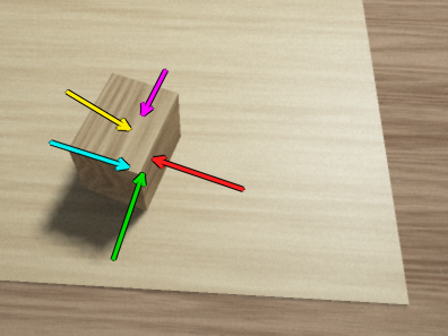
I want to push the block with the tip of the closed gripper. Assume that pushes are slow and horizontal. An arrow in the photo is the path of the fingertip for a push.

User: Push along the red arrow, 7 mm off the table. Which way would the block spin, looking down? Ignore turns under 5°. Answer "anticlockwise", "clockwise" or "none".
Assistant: none
